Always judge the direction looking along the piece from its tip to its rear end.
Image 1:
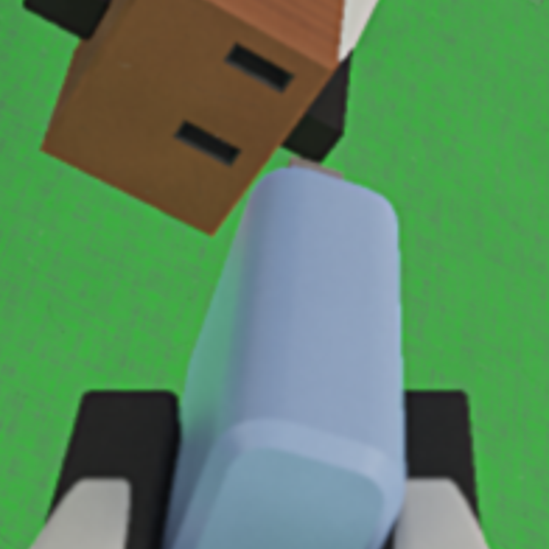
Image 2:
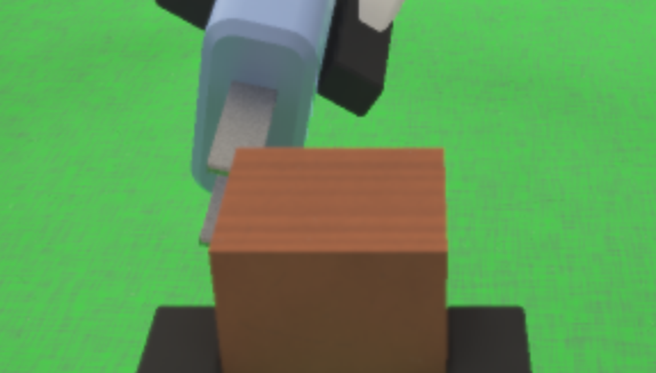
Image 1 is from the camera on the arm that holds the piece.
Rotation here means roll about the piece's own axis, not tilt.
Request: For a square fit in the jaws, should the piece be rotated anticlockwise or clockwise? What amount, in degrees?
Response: 20° clockwise

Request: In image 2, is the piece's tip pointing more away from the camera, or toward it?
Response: toward

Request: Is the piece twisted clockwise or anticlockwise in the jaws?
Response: anticlockwise
